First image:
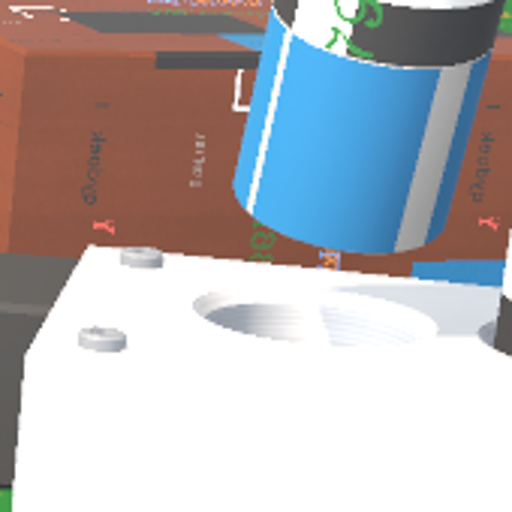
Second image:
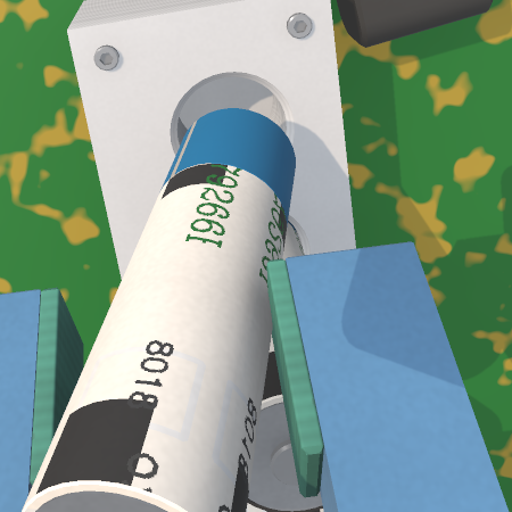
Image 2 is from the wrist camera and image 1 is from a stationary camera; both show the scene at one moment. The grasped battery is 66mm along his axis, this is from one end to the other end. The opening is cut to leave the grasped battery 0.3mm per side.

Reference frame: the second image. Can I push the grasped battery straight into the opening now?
No. Swing the grasped battery's tail end 15° to the right and 5° toward the viewer, pivoting on its tip. Move the grasped battery 0.8 mm toward the viewer. Then push it straight in.
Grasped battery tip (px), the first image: (338, 205)
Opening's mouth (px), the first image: (314, 315)
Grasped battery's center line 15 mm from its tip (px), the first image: (378, 41)
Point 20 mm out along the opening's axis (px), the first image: (344, 84)
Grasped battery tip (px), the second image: (237, 159)
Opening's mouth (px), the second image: (232, 132)
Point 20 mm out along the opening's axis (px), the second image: (244, 180)
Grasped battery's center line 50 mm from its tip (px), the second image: (165, 413)
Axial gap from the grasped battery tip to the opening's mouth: 9.9 mm
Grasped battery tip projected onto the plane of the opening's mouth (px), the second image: (232, 136)
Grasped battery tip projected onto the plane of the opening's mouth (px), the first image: (323, 317)
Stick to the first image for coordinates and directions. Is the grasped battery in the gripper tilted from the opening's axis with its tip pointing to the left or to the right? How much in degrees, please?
Left, 6°
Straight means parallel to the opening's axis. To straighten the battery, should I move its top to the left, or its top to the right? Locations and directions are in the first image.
Top to the left
